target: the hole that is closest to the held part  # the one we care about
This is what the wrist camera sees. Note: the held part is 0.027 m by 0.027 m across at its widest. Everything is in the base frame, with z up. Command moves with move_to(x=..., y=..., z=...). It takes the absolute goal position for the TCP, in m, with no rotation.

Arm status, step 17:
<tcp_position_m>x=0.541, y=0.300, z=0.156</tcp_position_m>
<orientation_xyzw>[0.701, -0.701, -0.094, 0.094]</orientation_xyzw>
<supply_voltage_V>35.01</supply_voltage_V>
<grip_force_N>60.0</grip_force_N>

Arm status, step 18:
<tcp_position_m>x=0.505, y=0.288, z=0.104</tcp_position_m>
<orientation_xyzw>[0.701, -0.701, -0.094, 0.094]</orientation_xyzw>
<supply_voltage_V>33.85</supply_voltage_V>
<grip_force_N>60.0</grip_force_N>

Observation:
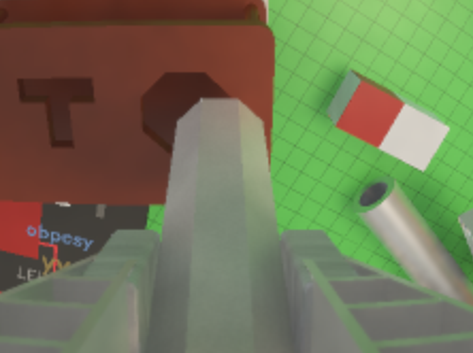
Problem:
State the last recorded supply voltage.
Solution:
33.85 V
